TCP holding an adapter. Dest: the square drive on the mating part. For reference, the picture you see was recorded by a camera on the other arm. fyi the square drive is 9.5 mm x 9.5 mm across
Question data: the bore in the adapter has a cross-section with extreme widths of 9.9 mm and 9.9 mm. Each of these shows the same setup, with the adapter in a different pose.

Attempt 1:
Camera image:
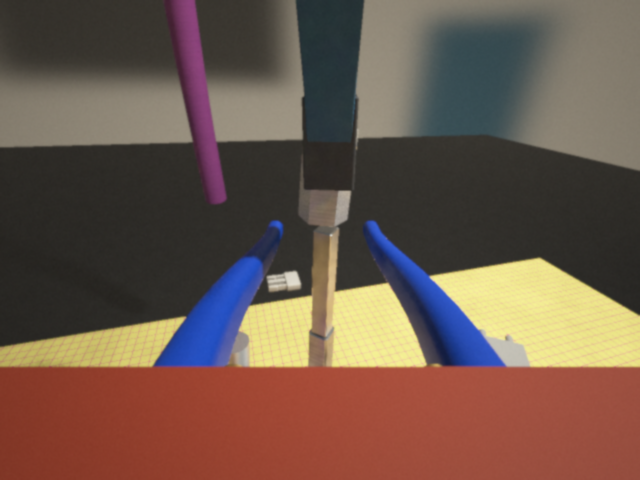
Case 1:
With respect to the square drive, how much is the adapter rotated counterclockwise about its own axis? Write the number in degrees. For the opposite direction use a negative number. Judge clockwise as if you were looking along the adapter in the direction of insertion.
23
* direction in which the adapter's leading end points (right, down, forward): [-0.08, 0.91, 0.42]

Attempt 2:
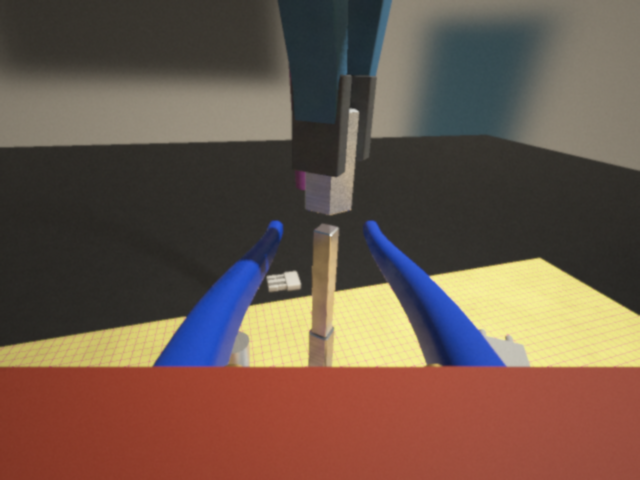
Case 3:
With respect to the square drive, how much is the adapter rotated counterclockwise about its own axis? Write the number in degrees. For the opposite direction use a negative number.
0
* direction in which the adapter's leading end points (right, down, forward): [-0.03, 0.89, 0.45]

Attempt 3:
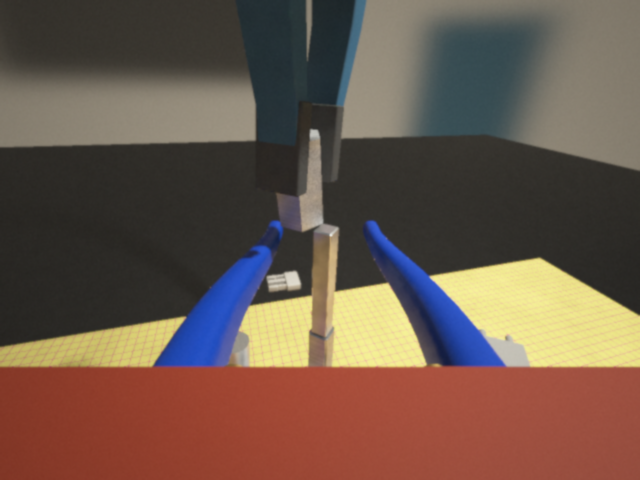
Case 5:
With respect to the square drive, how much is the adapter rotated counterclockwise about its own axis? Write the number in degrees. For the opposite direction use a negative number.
1
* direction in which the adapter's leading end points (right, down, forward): [0.04, 0.82, 0.57]

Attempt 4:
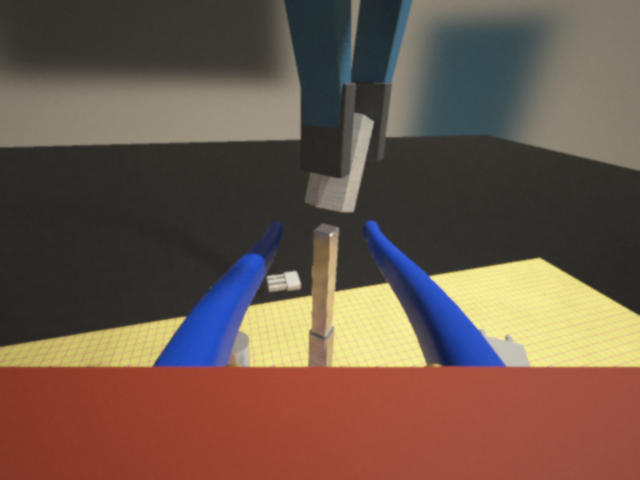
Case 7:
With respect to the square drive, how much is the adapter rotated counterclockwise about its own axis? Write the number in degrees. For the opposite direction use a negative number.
22
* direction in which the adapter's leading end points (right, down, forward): [-0.20, 0.96, 0.18]

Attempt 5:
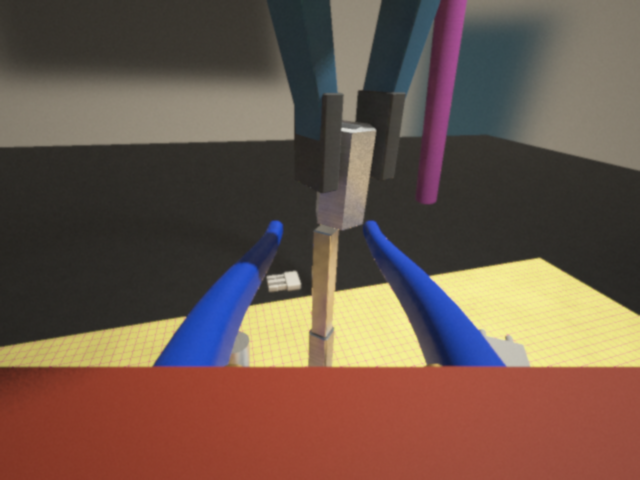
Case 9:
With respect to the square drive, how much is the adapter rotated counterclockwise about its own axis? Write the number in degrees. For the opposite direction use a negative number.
1
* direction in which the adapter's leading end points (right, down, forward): [-0.05, 0.86, 0.50]

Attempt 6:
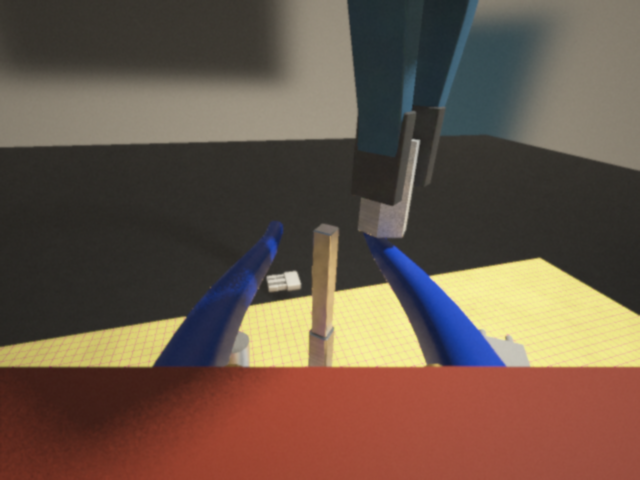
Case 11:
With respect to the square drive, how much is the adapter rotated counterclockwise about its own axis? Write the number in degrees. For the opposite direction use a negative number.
-26
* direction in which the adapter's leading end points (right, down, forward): [-0.06, 0.94, 0.34]

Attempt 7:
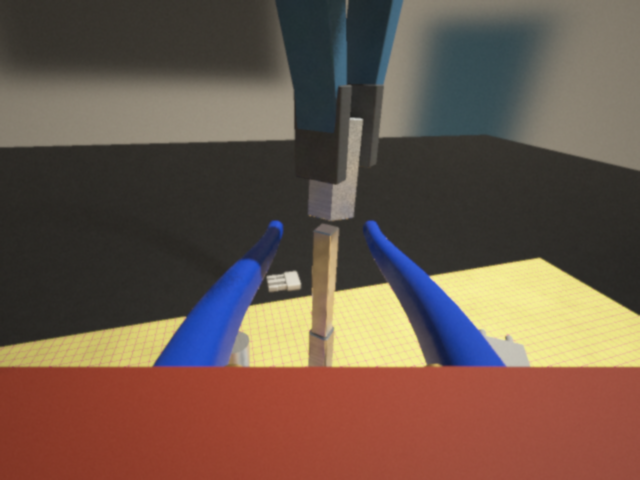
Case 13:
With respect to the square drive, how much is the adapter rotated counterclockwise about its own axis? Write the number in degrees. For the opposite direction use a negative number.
-6
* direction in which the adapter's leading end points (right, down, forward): [-0.05, 0.92, 0.39]

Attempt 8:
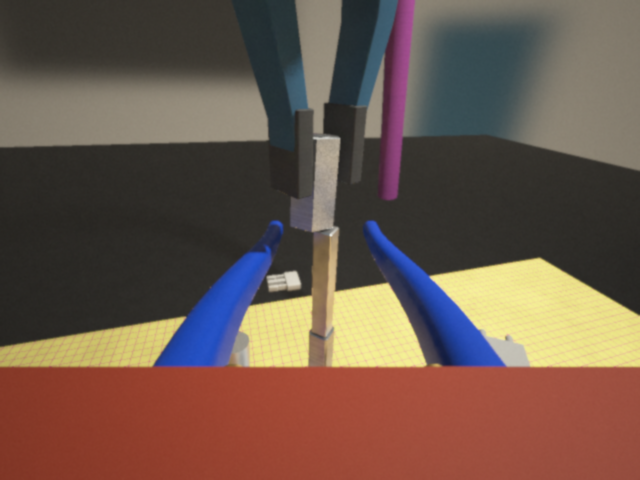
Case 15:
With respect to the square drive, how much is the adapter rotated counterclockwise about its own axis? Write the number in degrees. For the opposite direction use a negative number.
0
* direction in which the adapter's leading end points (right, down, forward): [-0.06, 0.91, 0.40]
